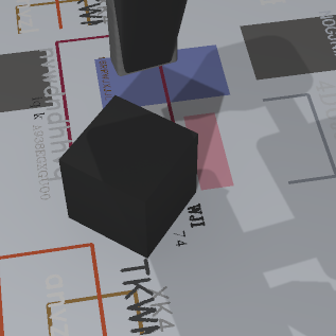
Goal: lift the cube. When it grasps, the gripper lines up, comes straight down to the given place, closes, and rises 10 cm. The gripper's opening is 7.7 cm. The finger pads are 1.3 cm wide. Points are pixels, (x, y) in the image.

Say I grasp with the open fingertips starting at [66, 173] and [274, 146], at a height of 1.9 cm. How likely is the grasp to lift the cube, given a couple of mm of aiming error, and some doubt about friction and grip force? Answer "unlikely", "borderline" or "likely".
borderline
